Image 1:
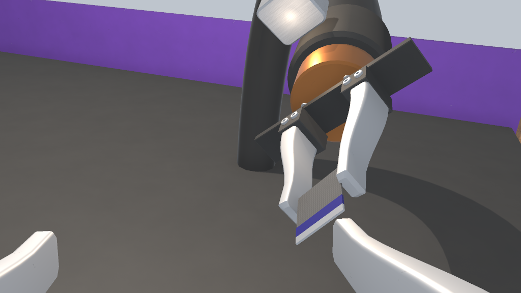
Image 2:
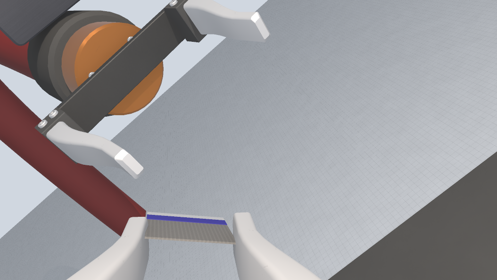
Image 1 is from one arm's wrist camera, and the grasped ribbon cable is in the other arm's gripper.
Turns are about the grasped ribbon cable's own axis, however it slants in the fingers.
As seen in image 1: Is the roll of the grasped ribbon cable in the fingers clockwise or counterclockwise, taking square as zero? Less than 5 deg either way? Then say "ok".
Counterclockwise

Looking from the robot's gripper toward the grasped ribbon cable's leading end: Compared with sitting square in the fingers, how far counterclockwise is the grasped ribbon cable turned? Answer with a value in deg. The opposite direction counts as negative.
-8

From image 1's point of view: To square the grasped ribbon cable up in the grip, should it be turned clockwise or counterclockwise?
Clockwise
